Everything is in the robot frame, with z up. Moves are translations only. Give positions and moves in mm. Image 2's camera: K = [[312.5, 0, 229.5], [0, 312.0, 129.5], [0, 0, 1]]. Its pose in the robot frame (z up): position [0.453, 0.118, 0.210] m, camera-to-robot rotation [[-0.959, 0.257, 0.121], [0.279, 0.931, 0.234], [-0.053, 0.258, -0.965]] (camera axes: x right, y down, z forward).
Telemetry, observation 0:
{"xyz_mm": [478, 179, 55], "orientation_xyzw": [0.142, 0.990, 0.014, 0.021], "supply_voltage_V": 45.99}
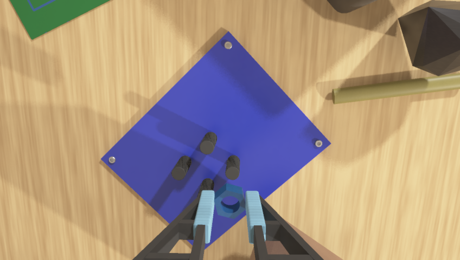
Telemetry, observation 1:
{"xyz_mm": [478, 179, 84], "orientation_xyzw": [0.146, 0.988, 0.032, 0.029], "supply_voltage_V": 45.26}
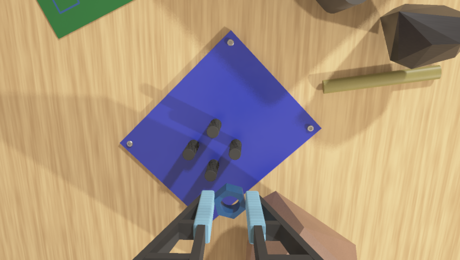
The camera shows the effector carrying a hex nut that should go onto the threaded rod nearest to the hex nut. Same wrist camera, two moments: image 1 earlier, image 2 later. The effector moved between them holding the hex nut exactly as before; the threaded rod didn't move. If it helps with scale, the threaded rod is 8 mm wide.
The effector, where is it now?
[478, 179, 84]
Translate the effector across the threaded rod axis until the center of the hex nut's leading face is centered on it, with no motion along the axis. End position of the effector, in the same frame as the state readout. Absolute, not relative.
[478, 178, 84]
